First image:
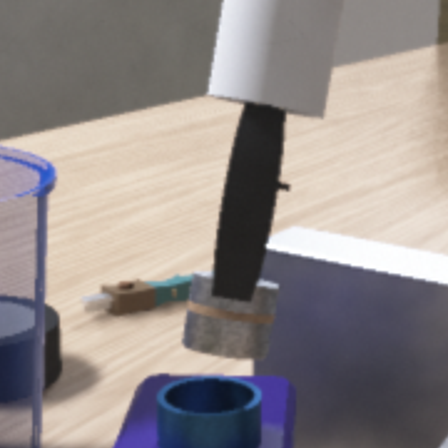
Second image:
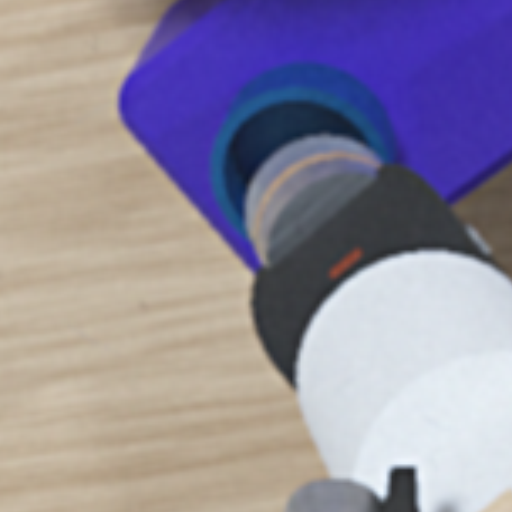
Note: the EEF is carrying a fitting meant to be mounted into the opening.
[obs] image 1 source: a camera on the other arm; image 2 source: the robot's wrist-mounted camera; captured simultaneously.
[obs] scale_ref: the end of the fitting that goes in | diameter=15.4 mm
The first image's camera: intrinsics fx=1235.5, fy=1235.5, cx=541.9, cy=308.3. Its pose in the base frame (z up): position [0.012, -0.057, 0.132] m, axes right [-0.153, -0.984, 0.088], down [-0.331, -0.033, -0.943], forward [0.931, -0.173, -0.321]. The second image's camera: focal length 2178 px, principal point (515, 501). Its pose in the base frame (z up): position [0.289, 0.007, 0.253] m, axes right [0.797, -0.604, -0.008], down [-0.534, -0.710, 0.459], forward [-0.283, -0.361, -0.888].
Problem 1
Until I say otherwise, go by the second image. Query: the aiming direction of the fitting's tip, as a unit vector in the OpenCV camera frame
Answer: [-0.26, -0.42, 0.87]
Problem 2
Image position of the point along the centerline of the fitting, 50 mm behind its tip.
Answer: (436, 395)
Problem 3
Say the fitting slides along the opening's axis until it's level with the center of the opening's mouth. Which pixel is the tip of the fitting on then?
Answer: (328, 182)
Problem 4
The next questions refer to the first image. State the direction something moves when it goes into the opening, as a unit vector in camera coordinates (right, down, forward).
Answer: [-0.09, 0.94, 0.32]
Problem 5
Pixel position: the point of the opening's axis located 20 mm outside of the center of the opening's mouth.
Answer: (210, 291)
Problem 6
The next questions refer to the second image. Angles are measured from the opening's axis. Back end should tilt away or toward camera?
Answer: away
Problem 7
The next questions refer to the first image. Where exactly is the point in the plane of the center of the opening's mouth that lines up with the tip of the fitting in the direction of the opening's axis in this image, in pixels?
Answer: (224, 391)
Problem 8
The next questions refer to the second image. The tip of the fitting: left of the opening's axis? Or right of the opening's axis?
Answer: right
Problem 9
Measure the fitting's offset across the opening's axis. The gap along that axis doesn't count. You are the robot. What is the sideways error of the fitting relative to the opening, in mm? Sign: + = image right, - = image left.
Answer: +3 mm
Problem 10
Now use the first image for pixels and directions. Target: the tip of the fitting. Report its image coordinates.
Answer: (224, 351)
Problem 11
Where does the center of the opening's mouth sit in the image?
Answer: (209, 395)
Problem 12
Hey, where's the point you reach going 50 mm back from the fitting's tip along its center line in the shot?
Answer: (271, 79)
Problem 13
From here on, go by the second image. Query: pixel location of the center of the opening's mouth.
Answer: (300, 174)
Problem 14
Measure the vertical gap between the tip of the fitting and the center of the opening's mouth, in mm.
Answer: 8 mm
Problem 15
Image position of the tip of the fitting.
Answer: (321, 209)
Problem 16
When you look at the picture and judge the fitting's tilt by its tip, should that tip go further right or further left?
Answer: The tip should go further right.
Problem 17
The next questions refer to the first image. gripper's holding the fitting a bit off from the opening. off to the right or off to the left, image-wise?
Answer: to the right
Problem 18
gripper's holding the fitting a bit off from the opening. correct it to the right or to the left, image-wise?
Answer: to the left
